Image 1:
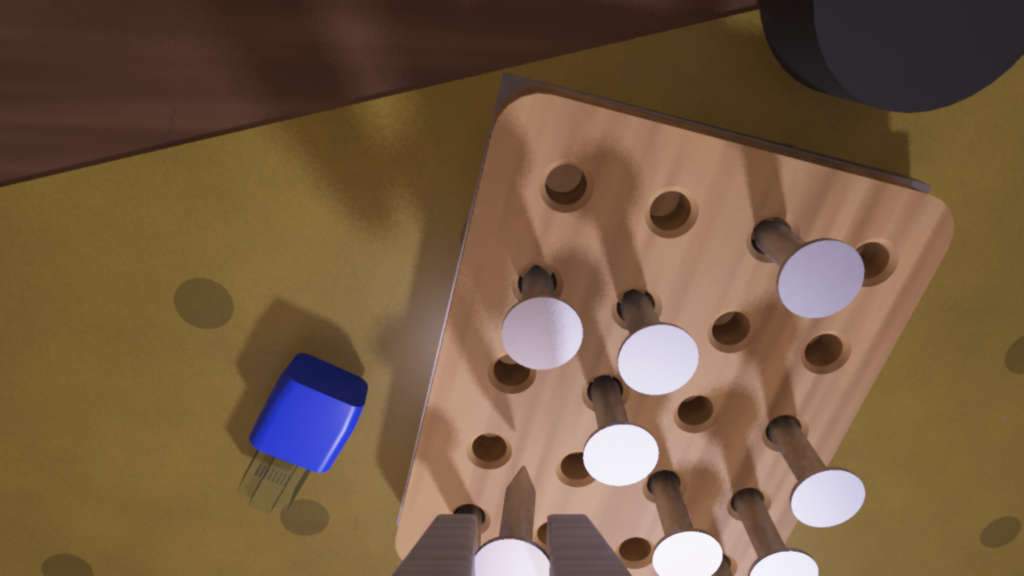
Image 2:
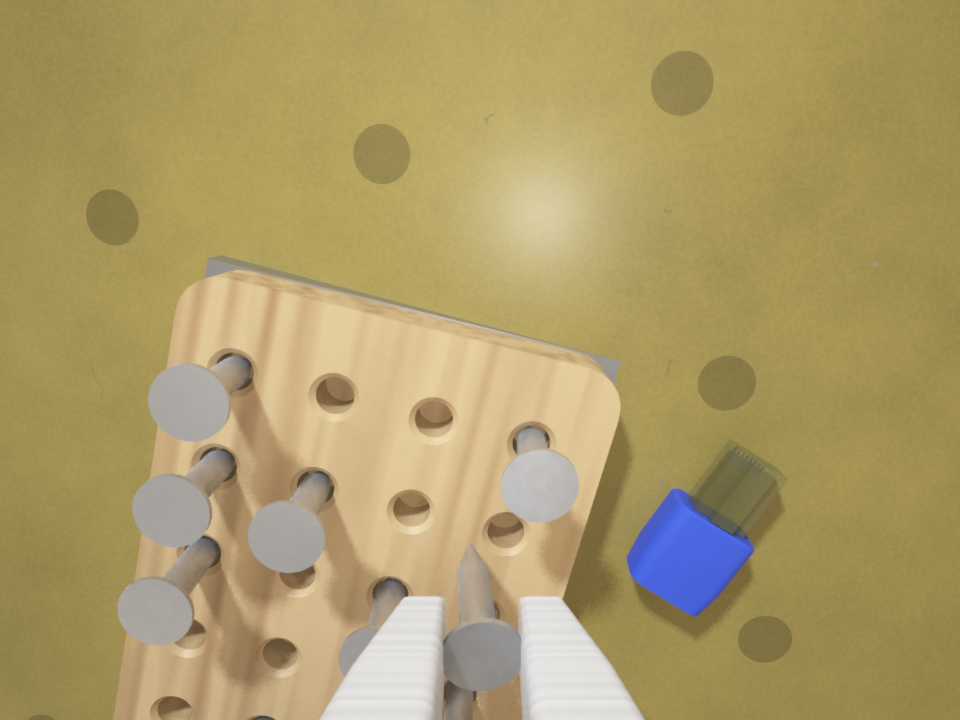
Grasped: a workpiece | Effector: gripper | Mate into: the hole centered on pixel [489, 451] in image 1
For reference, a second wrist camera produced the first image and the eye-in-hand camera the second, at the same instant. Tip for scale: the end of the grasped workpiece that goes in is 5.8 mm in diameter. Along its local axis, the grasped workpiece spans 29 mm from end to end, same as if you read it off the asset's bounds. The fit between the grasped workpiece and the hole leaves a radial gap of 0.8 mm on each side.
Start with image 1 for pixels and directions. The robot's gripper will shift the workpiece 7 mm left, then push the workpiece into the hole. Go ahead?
Not yet. Swing the workpiece's rear end 5° right and 5° away from the camera, pivoting on its tip. Then make that move, and push it straight in.
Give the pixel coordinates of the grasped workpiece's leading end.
(523, 467)
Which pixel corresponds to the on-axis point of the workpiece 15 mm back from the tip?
(518, 514)
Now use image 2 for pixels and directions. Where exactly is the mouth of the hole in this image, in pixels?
(506, 534)
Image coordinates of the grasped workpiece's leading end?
(469, 544)
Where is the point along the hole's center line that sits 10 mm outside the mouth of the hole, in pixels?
(508, 560)
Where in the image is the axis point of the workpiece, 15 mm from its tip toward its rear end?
(475, 595)
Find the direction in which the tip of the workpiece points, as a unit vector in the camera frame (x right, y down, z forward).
[-0.08, -0.32, 0.94]
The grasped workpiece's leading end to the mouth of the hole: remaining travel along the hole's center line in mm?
5 mm
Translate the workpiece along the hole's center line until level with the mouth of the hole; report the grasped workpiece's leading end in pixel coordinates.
(470, 532)
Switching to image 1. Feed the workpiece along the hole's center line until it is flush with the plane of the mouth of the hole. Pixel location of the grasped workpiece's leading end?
(523, 452)
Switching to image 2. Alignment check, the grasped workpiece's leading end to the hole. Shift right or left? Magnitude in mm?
7 mm right
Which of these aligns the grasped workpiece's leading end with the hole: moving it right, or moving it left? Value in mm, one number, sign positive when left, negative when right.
-7
